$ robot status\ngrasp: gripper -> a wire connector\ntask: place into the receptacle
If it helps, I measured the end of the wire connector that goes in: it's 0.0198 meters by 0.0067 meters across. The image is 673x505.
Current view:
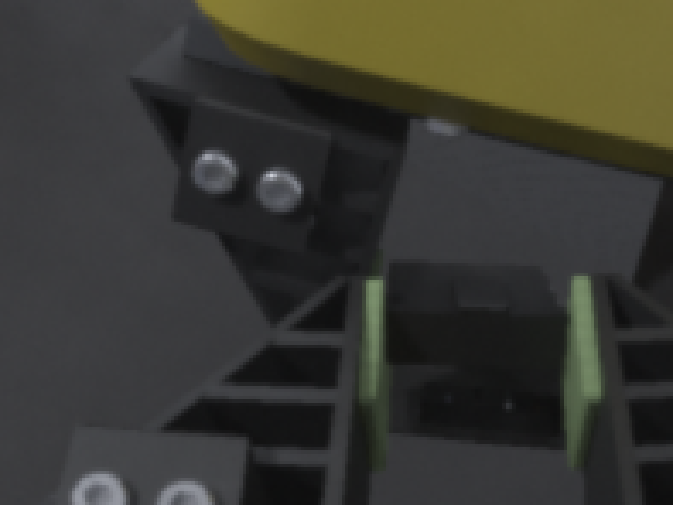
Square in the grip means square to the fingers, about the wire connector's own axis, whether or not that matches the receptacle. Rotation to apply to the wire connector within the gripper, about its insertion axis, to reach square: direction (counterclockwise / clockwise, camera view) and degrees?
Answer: counterclockwise, 6°

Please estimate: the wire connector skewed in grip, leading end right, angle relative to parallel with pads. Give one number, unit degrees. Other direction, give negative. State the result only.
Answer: -6

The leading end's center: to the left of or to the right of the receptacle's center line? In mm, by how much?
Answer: Left, 3.1 mm

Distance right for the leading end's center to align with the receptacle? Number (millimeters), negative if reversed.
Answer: 3.1

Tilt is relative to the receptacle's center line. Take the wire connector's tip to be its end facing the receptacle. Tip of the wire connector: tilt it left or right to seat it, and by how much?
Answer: Right by 6°

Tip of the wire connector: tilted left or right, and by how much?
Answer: Left by 6°

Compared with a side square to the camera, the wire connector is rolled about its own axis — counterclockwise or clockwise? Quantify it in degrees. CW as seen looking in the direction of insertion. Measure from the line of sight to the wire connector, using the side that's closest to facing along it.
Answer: Clockwise, 19°

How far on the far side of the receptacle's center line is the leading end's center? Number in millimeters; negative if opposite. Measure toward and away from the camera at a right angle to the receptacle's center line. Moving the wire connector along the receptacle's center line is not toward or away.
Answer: -20.5

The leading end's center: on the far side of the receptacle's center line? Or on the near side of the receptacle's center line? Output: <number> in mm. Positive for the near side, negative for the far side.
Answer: 20.5

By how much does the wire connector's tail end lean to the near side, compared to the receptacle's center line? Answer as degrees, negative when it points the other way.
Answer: -1

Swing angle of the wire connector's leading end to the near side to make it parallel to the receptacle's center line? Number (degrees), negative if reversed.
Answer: -1

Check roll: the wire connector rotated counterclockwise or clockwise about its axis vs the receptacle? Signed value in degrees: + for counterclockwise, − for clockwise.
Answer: 2
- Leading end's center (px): [464, 285]
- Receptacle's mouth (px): [493, 410]
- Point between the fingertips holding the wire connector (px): [477, 320]
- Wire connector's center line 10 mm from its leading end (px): [474, 323]
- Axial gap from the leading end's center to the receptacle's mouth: 1.2 mm
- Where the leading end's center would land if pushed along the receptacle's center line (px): [464, 281]
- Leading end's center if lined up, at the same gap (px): [493, 414]
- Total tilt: 6°
